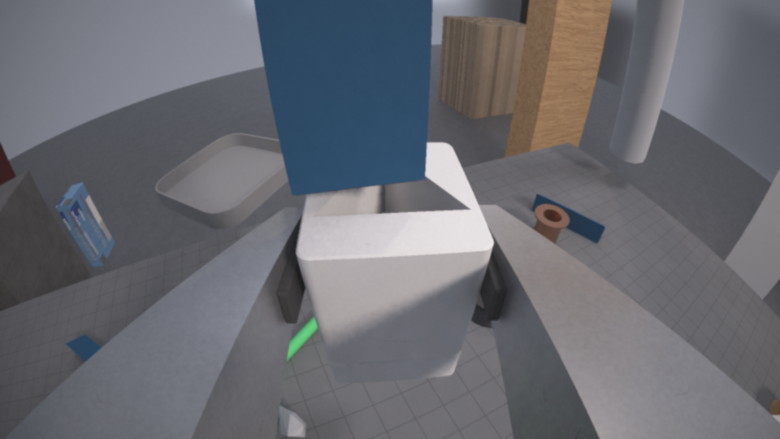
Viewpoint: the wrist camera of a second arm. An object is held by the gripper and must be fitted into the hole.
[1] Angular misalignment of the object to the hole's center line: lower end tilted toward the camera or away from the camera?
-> Away
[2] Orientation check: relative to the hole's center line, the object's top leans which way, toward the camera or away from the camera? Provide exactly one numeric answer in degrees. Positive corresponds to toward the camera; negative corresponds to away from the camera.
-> +3
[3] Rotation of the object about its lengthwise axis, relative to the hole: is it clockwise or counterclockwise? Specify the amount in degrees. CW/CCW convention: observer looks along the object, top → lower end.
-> Counterclockwise, 5 degrees
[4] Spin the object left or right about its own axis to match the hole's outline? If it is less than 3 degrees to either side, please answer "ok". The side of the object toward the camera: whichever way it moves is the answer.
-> Left
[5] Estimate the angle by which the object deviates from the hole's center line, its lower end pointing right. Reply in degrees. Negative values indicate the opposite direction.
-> +1
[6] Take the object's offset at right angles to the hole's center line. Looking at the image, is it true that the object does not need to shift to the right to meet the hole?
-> No
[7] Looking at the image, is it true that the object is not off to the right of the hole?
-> Yes
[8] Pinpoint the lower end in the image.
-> (355, 169)
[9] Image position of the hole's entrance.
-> (389, 186)
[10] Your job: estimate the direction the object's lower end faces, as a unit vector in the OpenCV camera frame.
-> [0.01, 0.72, 0.69]
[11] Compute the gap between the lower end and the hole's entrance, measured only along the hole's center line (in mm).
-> 4 mm
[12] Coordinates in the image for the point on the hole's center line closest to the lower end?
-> (389, 168)
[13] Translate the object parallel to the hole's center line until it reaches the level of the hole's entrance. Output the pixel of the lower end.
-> (357, 187)
